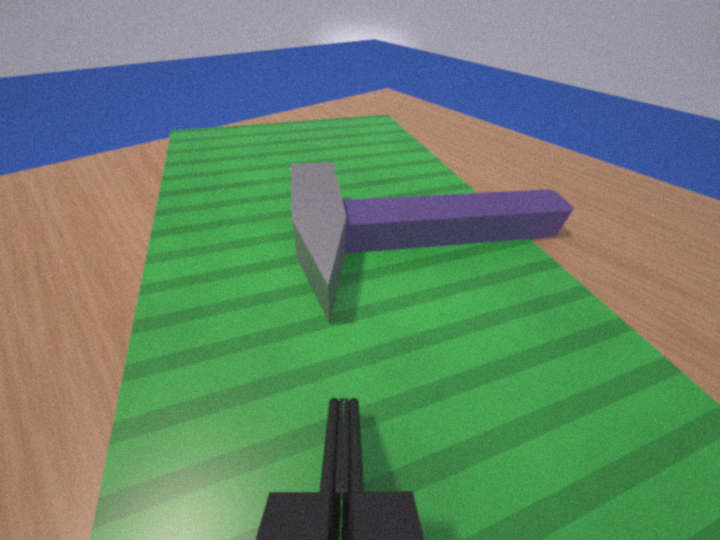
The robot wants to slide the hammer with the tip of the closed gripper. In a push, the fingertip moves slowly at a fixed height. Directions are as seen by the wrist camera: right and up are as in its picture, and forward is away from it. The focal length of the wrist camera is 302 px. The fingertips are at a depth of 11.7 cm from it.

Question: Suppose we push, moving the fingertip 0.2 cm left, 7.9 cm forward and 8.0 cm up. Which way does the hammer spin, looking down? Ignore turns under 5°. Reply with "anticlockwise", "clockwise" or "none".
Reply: none
